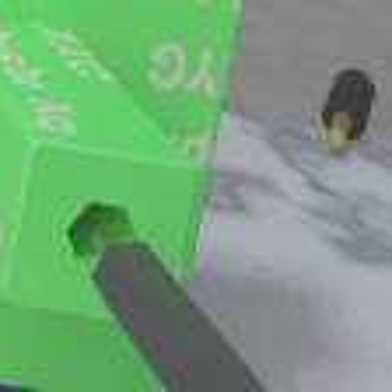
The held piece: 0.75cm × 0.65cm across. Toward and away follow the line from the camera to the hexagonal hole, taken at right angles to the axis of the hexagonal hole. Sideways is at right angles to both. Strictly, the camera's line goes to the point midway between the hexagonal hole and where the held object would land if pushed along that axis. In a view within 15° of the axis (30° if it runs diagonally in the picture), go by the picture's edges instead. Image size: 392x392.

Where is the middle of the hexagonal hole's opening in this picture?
(102, 236)
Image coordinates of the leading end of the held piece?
(124, 272)
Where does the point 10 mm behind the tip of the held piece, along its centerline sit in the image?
(175, 339)
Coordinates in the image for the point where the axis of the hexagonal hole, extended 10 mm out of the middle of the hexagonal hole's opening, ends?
(142, 295)
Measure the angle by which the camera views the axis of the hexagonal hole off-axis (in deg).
36°
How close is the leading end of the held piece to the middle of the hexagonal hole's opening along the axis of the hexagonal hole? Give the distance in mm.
6.9 mm
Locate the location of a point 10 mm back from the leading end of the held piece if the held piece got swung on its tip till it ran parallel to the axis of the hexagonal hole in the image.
(169, 338)
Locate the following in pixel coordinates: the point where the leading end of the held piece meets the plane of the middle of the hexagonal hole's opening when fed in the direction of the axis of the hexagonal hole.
(97, 232)
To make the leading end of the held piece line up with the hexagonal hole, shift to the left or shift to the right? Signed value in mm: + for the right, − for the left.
+0.2
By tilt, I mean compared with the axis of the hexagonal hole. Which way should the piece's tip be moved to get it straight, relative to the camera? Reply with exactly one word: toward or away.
away
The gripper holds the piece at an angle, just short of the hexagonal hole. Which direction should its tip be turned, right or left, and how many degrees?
Right, 2 degrees
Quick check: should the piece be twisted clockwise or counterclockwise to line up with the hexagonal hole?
clockwise
